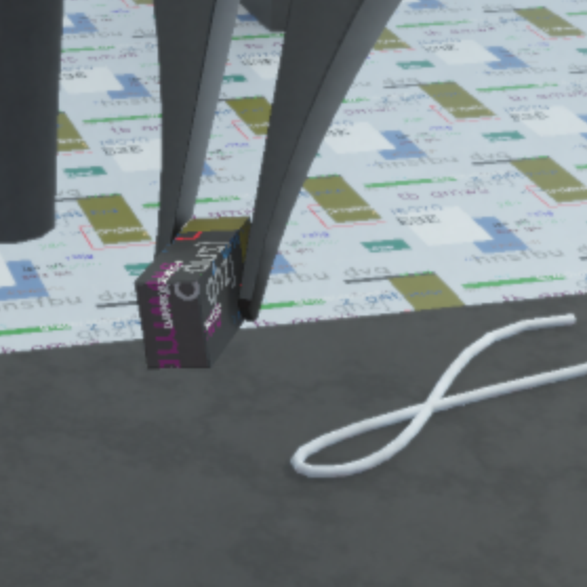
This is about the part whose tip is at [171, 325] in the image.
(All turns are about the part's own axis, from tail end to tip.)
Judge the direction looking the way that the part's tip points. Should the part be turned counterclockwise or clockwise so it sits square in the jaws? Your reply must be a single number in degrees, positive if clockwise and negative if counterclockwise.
-12
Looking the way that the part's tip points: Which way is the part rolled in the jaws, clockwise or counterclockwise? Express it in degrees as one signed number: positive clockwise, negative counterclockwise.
12
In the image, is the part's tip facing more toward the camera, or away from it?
toward
